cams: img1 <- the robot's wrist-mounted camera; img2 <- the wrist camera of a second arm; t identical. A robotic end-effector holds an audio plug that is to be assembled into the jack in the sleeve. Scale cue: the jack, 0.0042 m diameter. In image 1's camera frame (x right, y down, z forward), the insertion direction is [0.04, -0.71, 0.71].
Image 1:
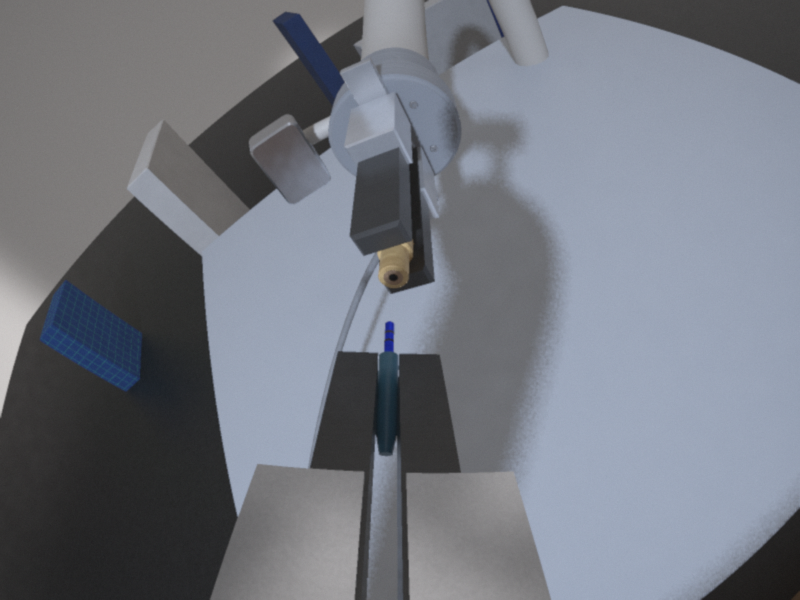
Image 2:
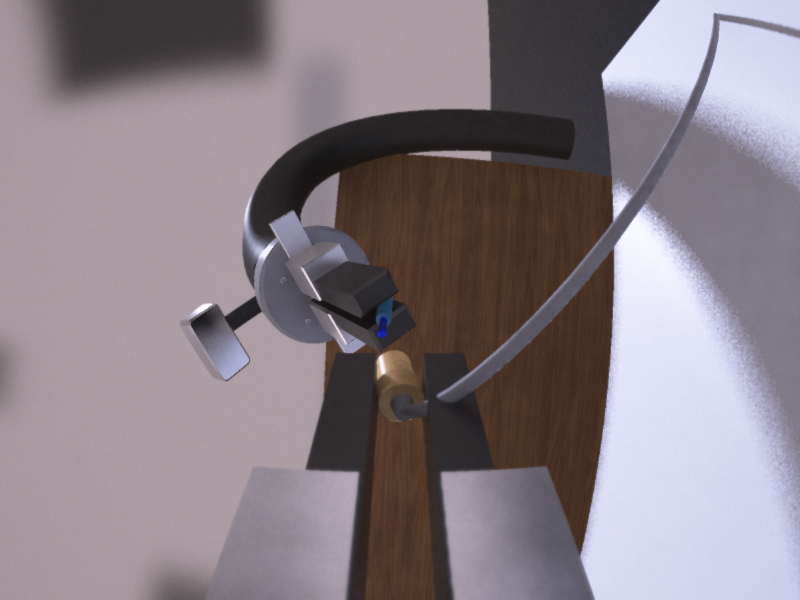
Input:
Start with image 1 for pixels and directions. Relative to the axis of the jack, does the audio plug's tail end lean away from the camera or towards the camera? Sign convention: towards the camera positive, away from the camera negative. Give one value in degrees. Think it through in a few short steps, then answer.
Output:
Tip at (389, 322)
30 mm back along its center line: (387, 397)
If it were straight, that would be at (384, 391)
The difference has a component of 7.0 px away from the camera
At about 1.62 px/mm, that's 7.0 / 1.62 = 4.3 mm
Its tail end leans asin(4.3 / 30) = 8° that way, so its tip points towards the camera
Final answer: -8

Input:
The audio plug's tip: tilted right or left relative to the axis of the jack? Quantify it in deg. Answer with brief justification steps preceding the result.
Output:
Tip at (389, 322)
30 mm back along its center line: (387, 397)
If it were straight, that would be at (384, 391)
The difference has a component of 3.5 px right
At about 3.05 px/mm, that's 3.5 / 3.05 = 1.1 mm
Its tail end leans asin(1.1 / 30) = 2° that way, so its tip points left
Final answer: left, 2°

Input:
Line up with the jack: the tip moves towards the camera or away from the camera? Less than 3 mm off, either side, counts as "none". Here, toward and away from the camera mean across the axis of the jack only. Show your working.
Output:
Image 1: tip at (389, 322), jack at (393, 277)
Image 2: tip at (381, 334), jack at (393, 365)
Let g be the gap along the axis, d the offset away from image 1's camera, and s the offset to the right in image 1
s ≈ 0.0 mm
In image 1 it looks 16.7 mm out along the axis: 0.67 g + 0.74 d = 16.7
In image 2 it looks -1.9 mm across the axis (right is positive): 0.96 d + 0.29 s = -1.9
Solving: g = 27.1 mm, d = -2.0 mm
Final answer: none

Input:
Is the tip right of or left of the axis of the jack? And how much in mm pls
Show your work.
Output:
Tip at (389, 322), jack at (393, 277)
Gap along the axis ≈ 27.1 mm
Pushed straight in, it lands at (393, 274)
Its miss has a component of 0.1 px right
Scale that way ≈ 2.42 px/mm
Offset = 0.1 / 2.42 = 0.0 mm
Final answer: 0.0 mm
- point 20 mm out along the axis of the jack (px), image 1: (390, 312)
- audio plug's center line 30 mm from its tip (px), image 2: (385, 305)
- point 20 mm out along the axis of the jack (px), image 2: (387, 340)
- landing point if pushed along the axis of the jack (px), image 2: (388, 367)
